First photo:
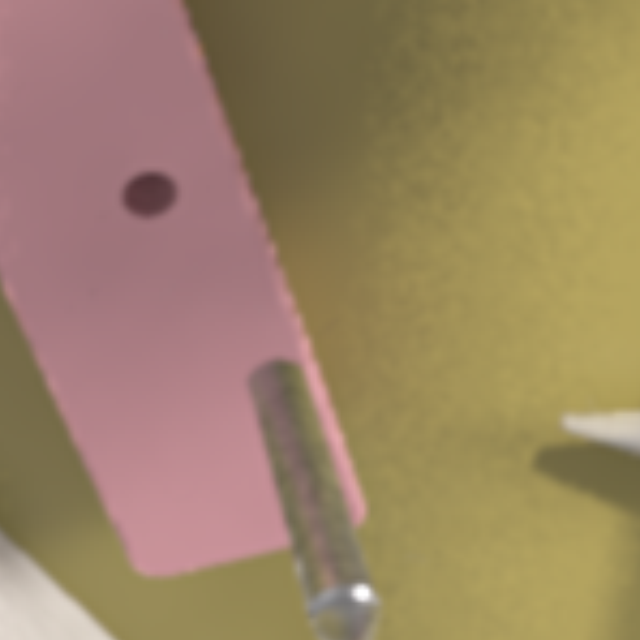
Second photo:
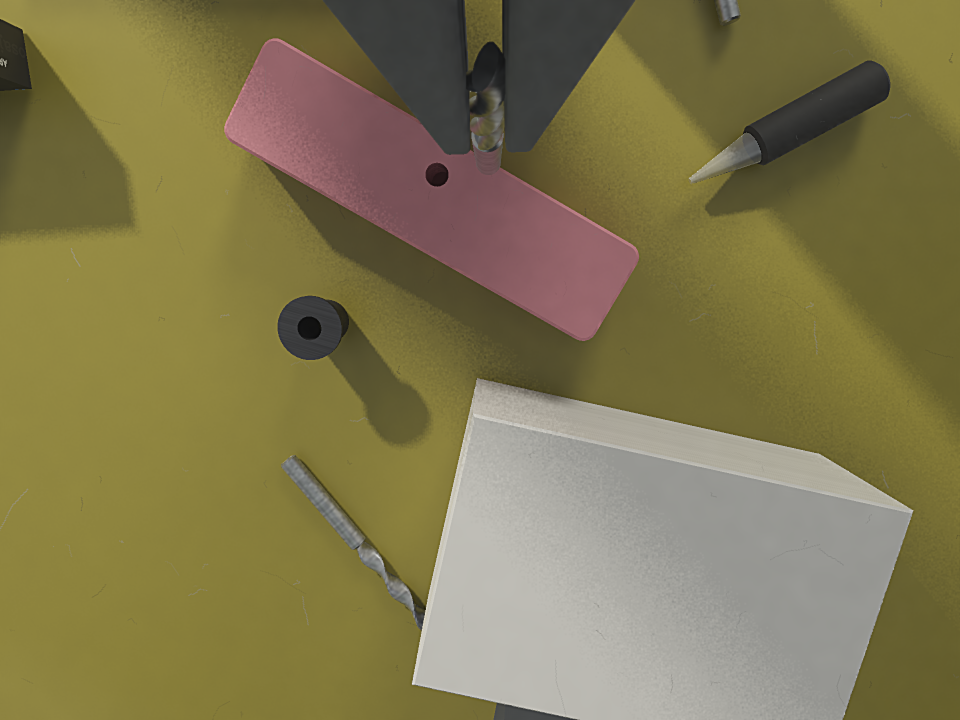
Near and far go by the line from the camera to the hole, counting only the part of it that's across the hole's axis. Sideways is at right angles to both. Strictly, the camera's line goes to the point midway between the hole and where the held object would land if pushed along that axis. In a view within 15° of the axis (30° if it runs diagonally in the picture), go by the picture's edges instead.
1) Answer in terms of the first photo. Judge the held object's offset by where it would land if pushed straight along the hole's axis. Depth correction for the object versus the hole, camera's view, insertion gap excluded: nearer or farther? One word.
nearer
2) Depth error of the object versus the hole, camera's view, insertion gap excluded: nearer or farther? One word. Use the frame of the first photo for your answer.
farther
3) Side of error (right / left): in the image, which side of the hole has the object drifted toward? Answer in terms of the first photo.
Right
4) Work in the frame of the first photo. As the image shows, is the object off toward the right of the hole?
Yes
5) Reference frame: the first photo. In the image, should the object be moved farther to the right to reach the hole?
No
